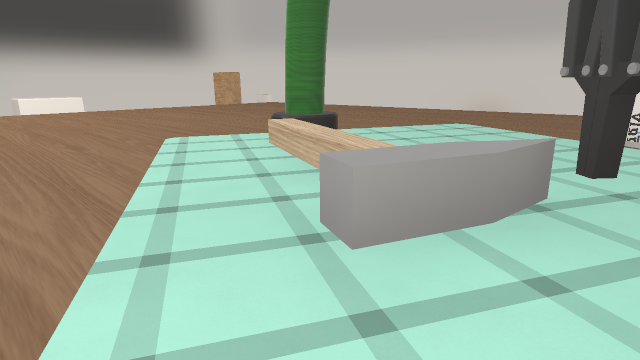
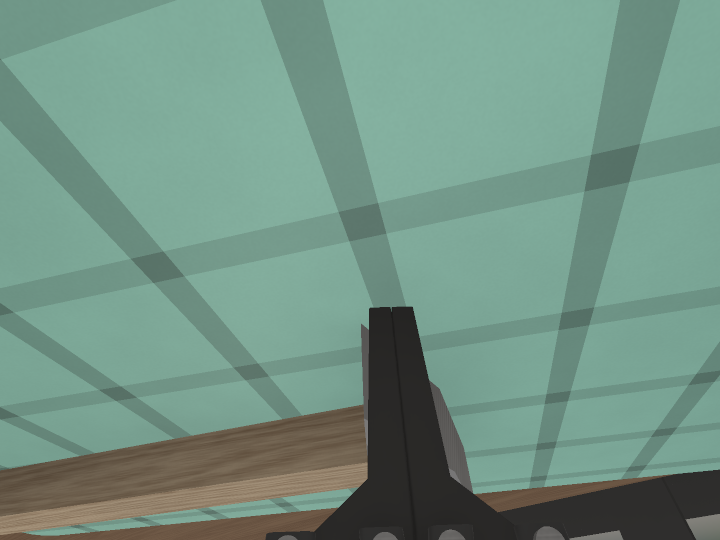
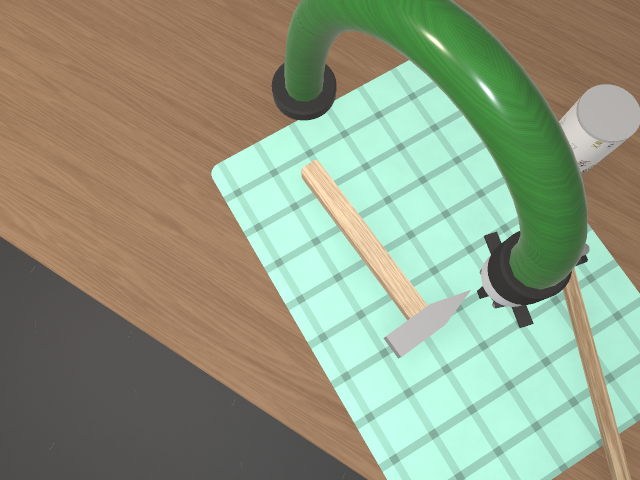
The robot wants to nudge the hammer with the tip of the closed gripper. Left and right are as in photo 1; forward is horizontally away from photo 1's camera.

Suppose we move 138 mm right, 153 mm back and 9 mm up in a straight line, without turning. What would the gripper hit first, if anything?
Nothing
